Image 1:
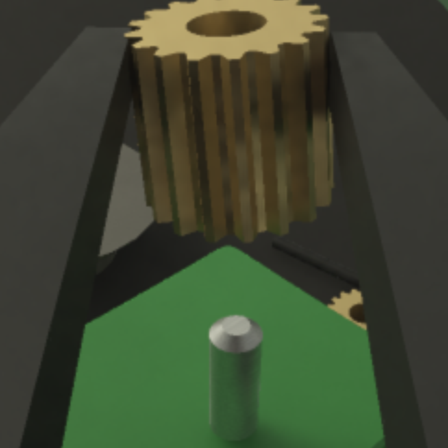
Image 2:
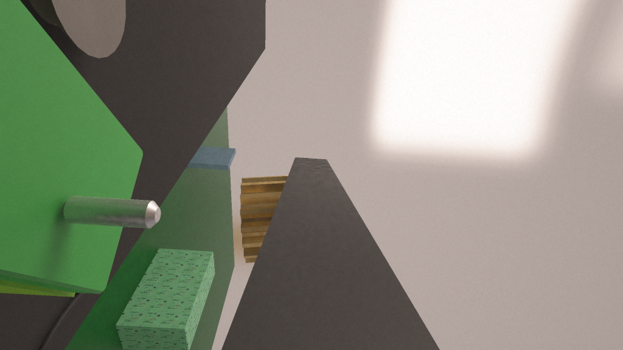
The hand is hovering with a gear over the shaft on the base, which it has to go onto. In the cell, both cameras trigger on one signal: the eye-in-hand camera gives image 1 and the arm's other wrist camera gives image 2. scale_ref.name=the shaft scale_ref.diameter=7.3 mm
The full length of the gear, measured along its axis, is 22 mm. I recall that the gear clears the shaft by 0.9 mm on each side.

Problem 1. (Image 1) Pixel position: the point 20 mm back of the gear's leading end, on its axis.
(227, 37)
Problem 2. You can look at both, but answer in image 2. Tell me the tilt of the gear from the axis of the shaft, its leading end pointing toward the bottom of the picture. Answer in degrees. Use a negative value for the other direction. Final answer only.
7.5
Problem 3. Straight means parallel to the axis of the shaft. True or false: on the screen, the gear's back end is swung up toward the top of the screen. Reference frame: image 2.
True
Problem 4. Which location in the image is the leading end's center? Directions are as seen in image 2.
(244, 219)
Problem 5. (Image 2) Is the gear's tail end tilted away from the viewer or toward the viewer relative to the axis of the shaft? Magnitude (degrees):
Away, 3.0°
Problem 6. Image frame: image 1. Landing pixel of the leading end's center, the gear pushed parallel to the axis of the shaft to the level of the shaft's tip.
(236, 323)
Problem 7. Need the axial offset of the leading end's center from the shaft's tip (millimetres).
23 mm
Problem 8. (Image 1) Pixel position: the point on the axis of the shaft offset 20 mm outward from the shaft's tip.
(239, 212)
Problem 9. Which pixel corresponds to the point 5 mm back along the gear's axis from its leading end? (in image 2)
(263, 218)
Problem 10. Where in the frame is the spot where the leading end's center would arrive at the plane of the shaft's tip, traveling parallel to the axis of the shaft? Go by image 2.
(158, 214)
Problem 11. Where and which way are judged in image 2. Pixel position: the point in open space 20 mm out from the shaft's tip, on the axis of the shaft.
(233, 219)
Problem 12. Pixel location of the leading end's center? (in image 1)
(239, 191)
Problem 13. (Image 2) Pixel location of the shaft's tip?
(157, 214)
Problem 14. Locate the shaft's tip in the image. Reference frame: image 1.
(236, 325)
